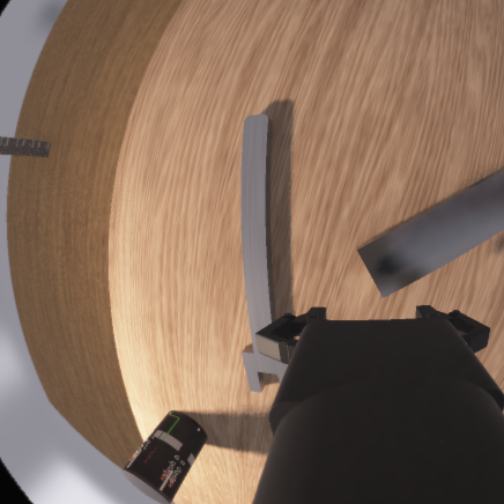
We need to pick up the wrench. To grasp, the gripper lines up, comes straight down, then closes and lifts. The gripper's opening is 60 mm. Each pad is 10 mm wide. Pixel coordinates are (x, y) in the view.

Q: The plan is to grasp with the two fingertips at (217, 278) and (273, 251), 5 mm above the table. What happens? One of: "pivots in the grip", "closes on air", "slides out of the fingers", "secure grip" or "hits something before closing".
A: pivots in the grip
